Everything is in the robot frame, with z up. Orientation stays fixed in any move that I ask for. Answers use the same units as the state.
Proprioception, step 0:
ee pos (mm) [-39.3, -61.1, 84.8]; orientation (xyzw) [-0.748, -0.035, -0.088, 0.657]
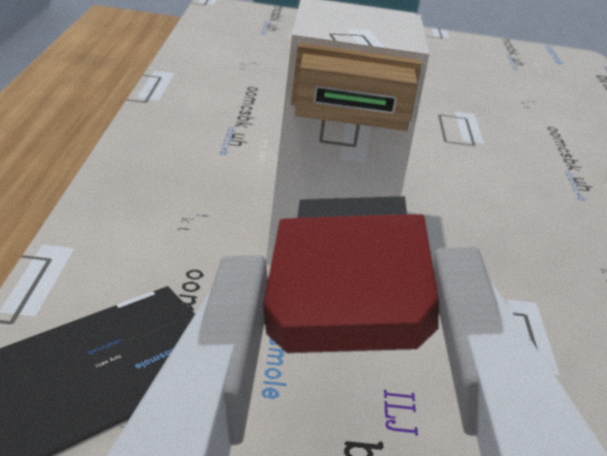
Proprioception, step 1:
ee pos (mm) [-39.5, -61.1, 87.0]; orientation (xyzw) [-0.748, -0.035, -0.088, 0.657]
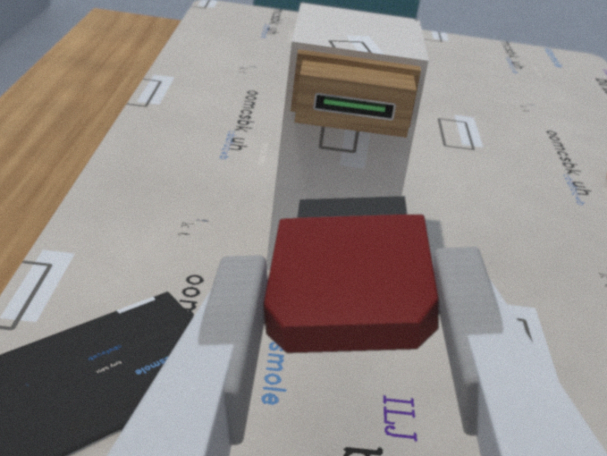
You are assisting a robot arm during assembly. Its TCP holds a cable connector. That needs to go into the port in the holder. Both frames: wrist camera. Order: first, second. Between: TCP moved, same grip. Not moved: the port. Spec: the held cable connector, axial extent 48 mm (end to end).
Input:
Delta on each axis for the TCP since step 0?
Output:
[-0.2, 0.0, 2.2]
